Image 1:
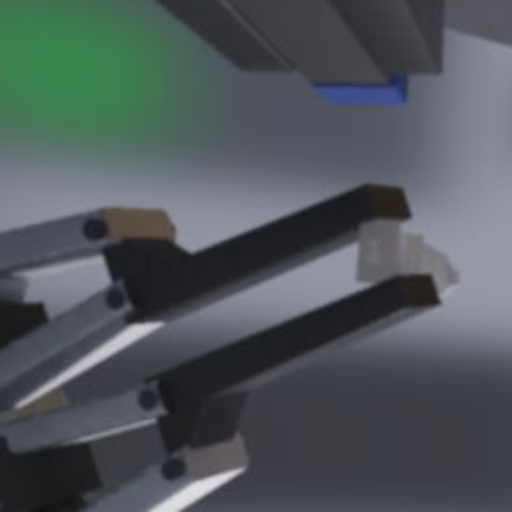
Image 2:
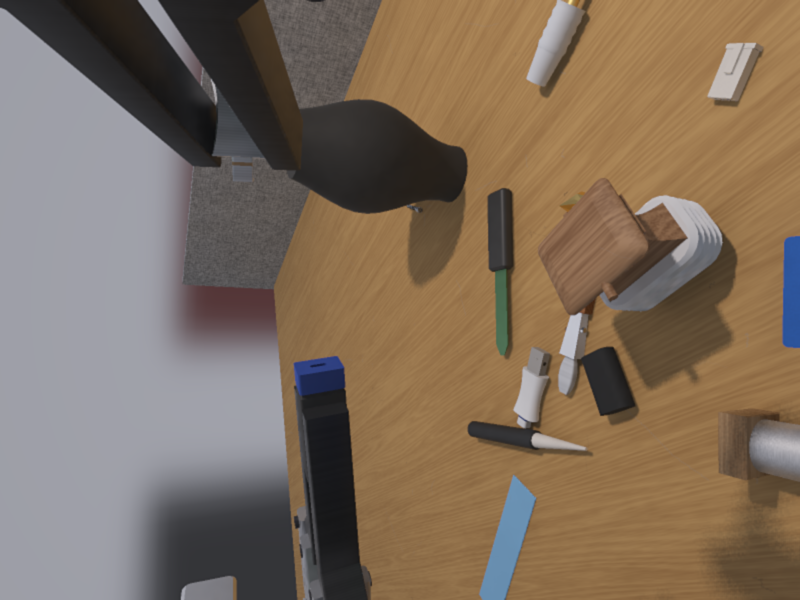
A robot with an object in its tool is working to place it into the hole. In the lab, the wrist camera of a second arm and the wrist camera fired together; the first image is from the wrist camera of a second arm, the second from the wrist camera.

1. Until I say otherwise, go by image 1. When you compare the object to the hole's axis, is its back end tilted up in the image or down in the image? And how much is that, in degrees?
Up, 4°

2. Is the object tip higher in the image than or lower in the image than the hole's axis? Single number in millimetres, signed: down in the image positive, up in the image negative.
15.4

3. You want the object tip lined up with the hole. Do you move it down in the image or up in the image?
Up

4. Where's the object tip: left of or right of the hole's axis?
Left

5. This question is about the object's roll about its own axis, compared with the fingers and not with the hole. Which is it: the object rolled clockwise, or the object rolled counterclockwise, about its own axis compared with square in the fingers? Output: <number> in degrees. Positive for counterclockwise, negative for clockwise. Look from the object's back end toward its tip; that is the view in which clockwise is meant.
23

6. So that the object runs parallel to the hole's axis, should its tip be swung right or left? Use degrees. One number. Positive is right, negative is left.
0
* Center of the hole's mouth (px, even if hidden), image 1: (369, 54)
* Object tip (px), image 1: (369, 248)
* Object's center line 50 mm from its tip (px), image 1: (429, 273)
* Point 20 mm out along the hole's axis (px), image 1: (407, 106)
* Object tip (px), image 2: (243, 181)
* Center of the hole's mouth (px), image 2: (318, 365)
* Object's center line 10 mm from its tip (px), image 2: (241, 135)
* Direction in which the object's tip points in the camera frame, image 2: [-0.04, 0.97, 0.25]
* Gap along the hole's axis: 53.2 mm
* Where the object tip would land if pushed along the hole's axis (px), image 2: (268, 395)
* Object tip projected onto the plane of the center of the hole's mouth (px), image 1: (249, 170)
